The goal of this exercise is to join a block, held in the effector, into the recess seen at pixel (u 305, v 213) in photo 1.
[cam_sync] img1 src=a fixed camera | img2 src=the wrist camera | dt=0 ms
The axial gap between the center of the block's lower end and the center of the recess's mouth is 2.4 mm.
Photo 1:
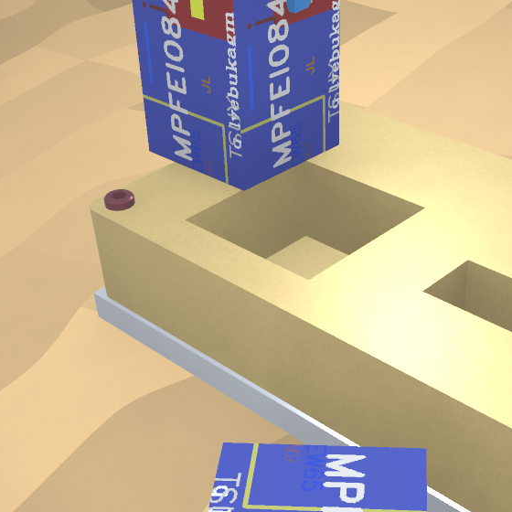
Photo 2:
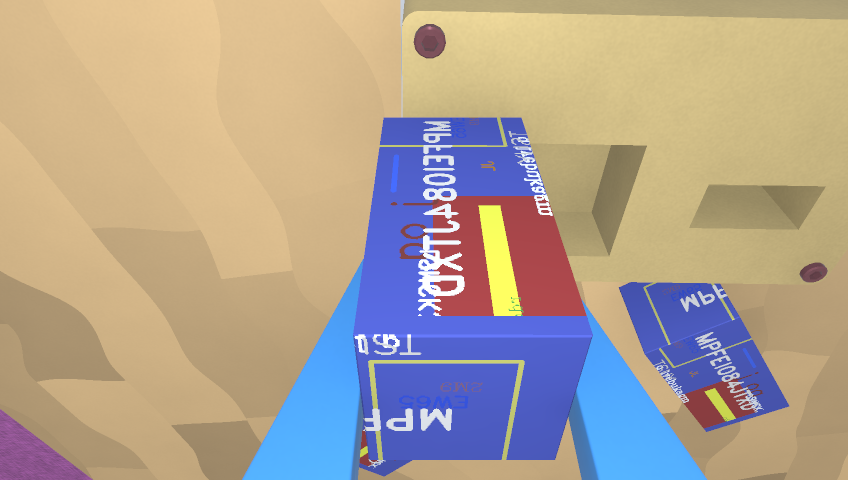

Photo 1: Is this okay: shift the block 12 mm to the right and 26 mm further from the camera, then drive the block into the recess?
Not yet. That move goes the wrong way. Move the block 12 mm to the right and 26 mm nearer to the camera. Then push it straight in.
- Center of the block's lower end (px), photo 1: (244, 148)
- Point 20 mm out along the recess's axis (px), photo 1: (300, 121)
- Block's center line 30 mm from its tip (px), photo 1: (236, 11)
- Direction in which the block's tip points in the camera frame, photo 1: [0.02, 0.81, 0.58]
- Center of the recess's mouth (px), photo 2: (557, 204)
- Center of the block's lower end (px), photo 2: (450, 176)
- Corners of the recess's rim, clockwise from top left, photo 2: (496, 142), (647, 145), (609, 256), (482, 254)
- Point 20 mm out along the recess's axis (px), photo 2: (575, 259)
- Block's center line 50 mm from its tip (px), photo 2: (462, 343)
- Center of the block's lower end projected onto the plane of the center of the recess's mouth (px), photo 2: (449, 170)
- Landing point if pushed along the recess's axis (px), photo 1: (245, 158)

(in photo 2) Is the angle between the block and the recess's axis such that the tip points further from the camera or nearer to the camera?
Further

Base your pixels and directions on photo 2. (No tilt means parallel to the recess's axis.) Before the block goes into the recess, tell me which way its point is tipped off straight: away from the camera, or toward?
Away

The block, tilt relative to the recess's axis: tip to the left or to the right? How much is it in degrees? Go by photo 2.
Left, 0.5°
